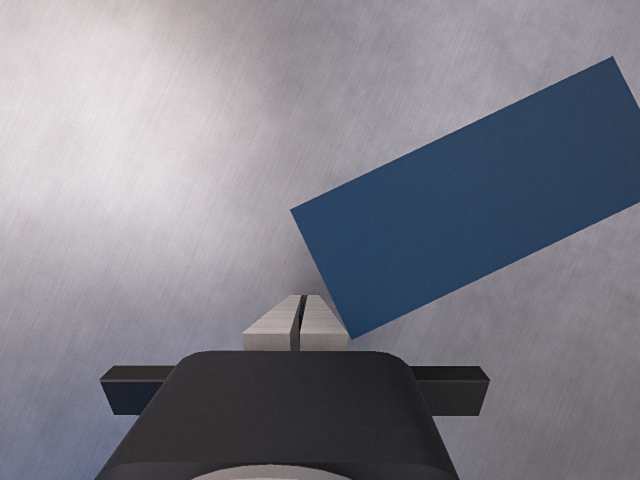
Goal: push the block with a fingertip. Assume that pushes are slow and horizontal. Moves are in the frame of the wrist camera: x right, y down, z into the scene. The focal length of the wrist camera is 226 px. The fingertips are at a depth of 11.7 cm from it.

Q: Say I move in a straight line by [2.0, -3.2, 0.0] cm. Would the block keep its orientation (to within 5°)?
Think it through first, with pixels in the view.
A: The push goes from [305, 307] to [343, 244].
In the view, it goes mostly up.
The center of mass is at [436, 210]. Projected to the push's height, it's at [420, 215].
The push's line passes left of the center of mass.
Pushing up, left of the center of mass, turns it clockwise.
Answer: No

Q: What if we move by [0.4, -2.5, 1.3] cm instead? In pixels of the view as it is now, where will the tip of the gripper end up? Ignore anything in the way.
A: [314, 257]

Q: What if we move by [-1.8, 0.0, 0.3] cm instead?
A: [272, 305]
